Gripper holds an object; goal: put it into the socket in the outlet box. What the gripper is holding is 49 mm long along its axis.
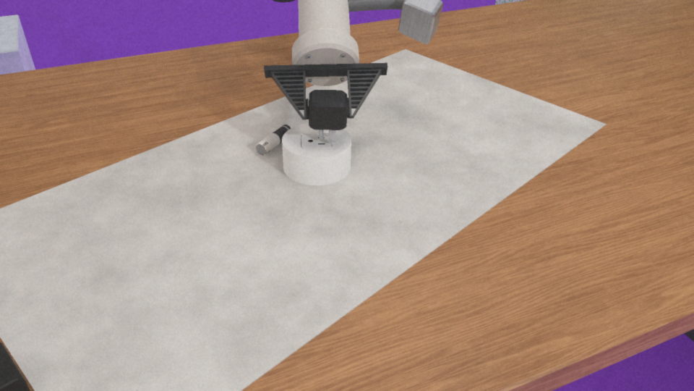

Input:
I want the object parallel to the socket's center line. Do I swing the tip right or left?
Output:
Right

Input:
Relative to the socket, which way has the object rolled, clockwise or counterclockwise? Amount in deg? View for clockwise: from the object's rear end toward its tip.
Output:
Hard to tell from this view: probably between 7° clockwise and 22° counterclockwise. A closer look or another angle would help.

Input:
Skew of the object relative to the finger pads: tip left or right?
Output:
Left

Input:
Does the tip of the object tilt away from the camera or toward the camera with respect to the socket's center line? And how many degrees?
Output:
Away, 6°

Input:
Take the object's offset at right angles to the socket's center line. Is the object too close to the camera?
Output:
Yes.

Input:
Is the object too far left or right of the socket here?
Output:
right

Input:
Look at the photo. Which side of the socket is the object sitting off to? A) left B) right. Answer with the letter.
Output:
B
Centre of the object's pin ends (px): [326, 138]
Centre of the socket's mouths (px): [316, 140]
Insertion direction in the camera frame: [-0.02, 0.81, 0.58]
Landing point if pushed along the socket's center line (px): [326, 142]
